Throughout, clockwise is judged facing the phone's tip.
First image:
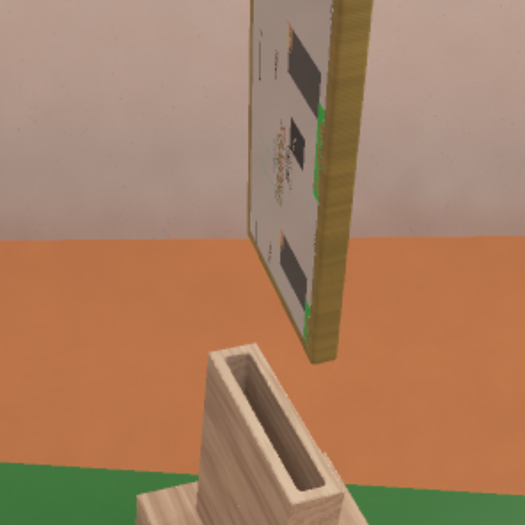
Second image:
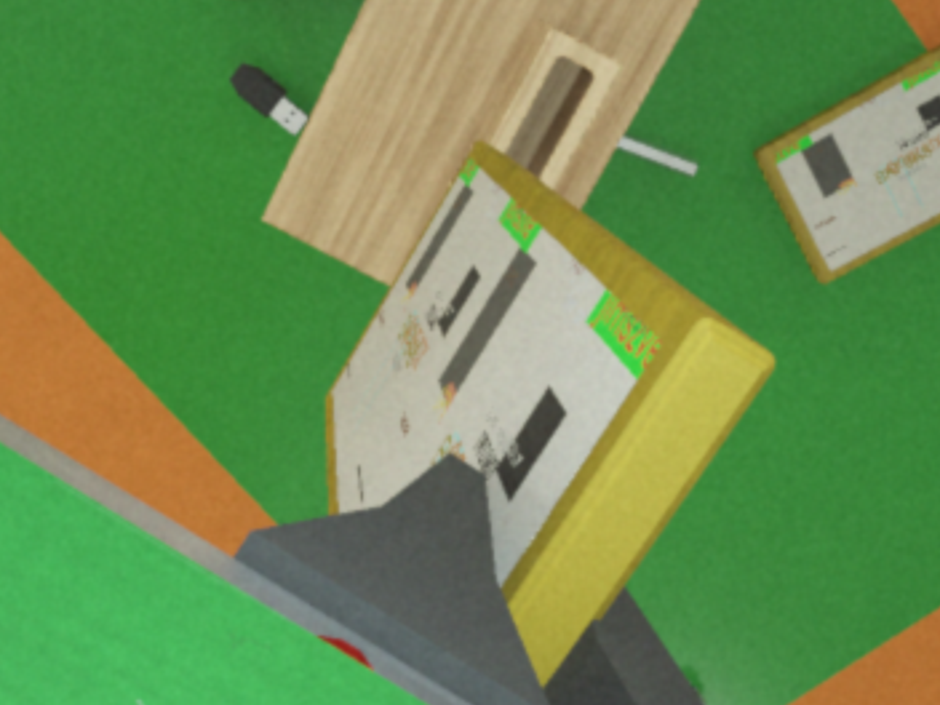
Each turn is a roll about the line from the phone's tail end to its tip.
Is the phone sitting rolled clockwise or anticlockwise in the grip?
Clockwise
